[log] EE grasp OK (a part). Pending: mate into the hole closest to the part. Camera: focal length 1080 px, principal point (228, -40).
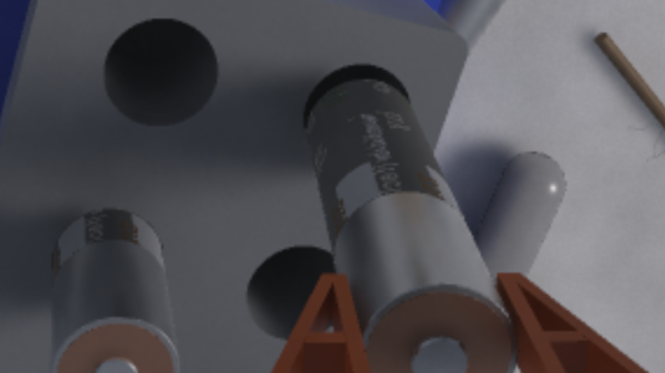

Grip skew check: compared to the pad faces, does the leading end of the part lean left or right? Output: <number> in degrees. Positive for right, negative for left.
0
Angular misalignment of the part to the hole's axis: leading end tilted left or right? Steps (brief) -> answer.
Leading end at (361, 129)
50 mm back along its center line: (409, 272)
If it were straight, that would be at (449, 268)
The difference has a component of 38.8 px left
At about 6.61 px/mm, that's 38.8 / 6.61 = 5.9 mm
Its tail end leans asin(5.9 / 50) = 7° that way, so its leading end points right
Final answer: Right
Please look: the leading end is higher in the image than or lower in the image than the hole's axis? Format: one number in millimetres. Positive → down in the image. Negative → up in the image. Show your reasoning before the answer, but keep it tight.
Leading end at (361, 129), hole at (357, 116)
Gap along the axis ≈ 3.7 mm
Pushed straight in, it lands at (356, 122)
Its miss has a component of 6.1 px down in the image
Scale that way ≈ 4.78 px/mm
Offset = 6.1 / 4.78 = 1.3 mm
Final answer: 1.3
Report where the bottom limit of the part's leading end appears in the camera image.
(359, 179)
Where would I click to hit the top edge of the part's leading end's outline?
(363, 78)
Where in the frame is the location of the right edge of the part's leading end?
(416, 129)
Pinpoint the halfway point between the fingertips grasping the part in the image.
(420, 290)
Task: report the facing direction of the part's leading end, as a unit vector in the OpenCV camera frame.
[-0.02, -0.27, 0.96]
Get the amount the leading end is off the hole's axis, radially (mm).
1.3
